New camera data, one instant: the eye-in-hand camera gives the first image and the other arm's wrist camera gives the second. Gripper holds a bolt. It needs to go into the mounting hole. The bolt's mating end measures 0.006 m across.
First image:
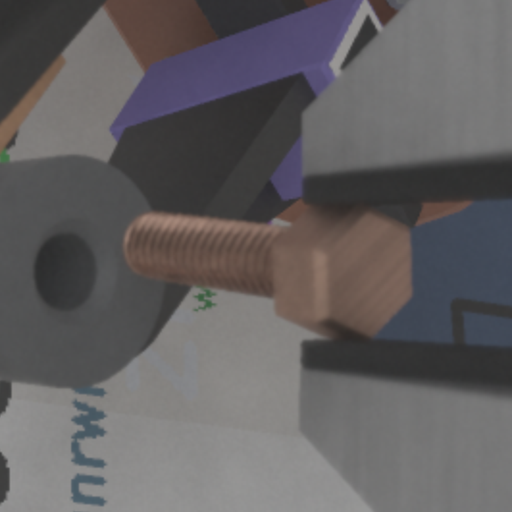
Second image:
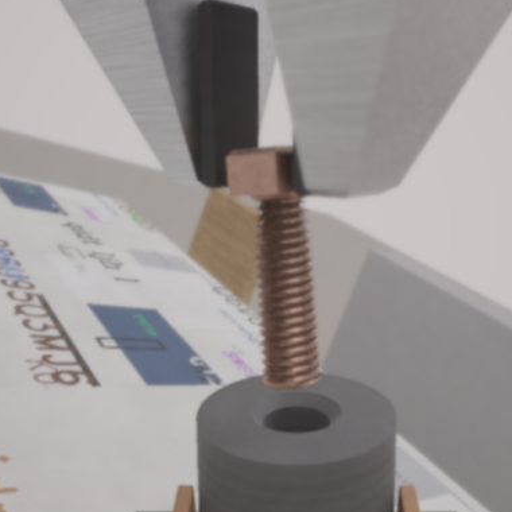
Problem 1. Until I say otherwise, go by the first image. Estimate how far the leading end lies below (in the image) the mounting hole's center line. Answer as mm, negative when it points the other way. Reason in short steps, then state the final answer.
Leading end at [147, 243], mounting hole at [74, 271]
Gap along the axis ≈ 5.3 mm
Pushed straight in, it lands at [106, 244]
Its miss has a component of 27.0 px toward the top of the picture
Scale that way ≈ 10.75 px/mm
Offset = 27.0 / 10.75 = 2.5 mm
=> -2.5
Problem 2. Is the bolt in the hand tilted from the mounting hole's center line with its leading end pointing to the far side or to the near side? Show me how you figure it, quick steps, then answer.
If it were straight, the bolt would be seen about 43° from end-on
It's seen about 42° from end-on
Its rear end leans 43 - 42 = 1° to the near side, so its leading end points to the far side
=> Far side
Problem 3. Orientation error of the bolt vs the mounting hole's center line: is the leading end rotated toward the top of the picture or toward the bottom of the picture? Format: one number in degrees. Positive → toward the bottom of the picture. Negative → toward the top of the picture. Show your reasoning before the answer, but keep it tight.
Leading end at [147, 243]
20 mm back along its center line: [333, 270]
If it were straight, that would be at [342, 240]
The difference has a component of 30.0 px toward the bottom of the picture
At about 13.26 px/mm, that's 30.0 / 13.26 = 2.3 mm
Its rear end leans asin(2.3 / 20) = 7° that way, so its leading end points toward the top of the picture
=> -7
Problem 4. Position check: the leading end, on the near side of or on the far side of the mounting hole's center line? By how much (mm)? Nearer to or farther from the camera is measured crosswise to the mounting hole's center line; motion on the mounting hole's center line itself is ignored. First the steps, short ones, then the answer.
The first image: leading end at [147, 243], mounting hole at [74, 271]
The second image: leading end at [291, 380], mounting hole at [296, 410]
Let g be the gap along the axis, d the offset away from the first image's camera, and s the offset downward in the first image
s ≈ -2.5 mm
In the first image it looks 6.2 mm out along the axis: 0.65 g + 0.76 d + 0.01 s = 6.2
In the second image it looks 2.9 mm out along the axis: 0.9 g - 0.33 d + 0.28 s = 2.9
Solving: g = 5.3 mm, d = 3.6 mm
=> Far side, 3.6 mm
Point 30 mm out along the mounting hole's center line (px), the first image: [361, 274]
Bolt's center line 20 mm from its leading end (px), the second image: [278, 181]
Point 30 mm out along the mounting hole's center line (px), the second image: [296, 132]
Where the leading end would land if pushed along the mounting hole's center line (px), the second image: [292, 430]
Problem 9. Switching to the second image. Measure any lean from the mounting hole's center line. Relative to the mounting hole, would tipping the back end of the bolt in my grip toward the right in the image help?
Yes
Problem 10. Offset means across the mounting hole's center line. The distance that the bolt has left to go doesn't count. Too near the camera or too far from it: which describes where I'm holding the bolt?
Too near the camera.
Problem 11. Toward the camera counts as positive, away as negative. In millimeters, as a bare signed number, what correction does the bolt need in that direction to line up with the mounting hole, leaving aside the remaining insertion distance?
-4.4
